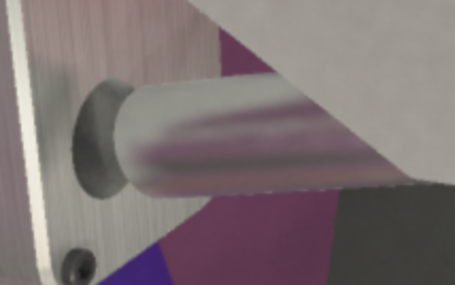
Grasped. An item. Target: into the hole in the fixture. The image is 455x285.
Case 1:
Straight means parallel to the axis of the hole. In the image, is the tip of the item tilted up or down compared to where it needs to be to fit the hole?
down
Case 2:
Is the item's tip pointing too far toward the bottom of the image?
Yes
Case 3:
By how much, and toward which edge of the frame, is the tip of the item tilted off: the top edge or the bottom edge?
10.4° toward the bottom edge
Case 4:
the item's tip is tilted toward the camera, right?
no
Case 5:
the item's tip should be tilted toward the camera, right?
yes
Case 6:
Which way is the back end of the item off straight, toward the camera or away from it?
Toward the camera, by 15.7°.
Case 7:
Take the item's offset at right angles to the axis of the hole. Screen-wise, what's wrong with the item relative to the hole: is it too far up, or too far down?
It's too far up on the screen.
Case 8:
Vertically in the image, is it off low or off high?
High
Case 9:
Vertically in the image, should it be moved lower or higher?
Lower
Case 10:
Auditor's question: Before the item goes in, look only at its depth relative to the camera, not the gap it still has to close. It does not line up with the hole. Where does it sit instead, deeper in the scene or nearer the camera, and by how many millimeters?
Nearer the camera, 1 mm
